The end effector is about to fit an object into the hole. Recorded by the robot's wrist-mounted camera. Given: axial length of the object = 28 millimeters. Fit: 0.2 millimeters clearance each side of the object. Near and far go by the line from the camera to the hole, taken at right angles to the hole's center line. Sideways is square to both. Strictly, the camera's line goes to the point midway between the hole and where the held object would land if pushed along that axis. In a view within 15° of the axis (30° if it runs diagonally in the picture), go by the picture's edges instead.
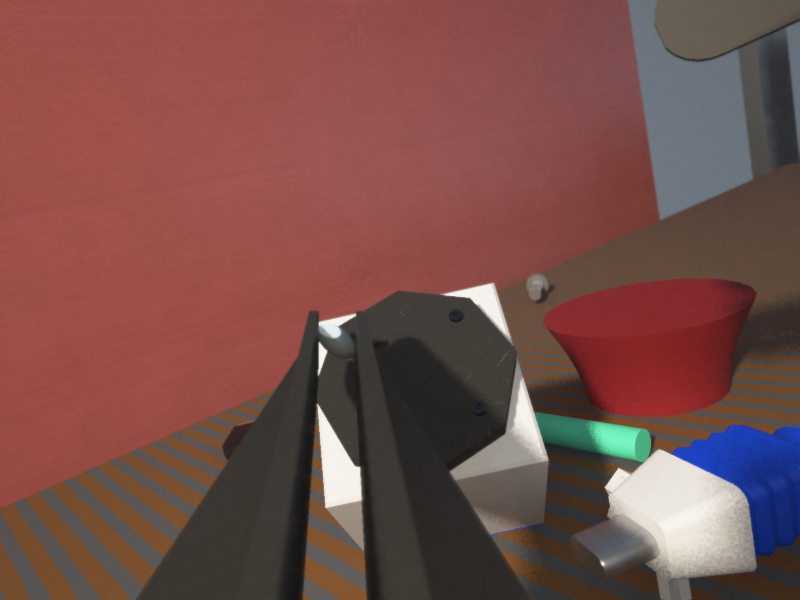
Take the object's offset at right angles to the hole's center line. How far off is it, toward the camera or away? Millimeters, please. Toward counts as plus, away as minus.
+6 mm
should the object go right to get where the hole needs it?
yes
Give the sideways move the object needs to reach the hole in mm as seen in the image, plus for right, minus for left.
+10 mm
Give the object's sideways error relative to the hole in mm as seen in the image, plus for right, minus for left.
-10 mm
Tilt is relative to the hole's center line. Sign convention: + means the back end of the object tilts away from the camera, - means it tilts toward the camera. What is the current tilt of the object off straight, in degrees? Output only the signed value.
-19
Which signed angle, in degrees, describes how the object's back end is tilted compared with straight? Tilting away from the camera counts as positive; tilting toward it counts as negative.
-19°
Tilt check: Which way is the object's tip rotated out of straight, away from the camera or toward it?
The tip is rotated 19° away from the camera.
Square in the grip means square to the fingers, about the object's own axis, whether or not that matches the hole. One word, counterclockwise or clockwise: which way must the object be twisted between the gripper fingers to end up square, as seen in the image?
counterclockwise
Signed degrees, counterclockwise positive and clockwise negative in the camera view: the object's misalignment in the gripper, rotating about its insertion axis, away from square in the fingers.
-21°
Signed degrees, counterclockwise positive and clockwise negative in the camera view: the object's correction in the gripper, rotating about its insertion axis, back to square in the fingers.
21°
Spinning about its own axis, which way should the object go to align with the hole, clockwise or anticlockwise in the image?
It should go anticlockwise.
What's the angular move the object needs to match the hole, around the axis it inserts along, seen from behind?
31 degrees counterclockwise
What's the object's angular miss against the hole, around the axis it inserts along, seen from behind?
31 degrees clockwise
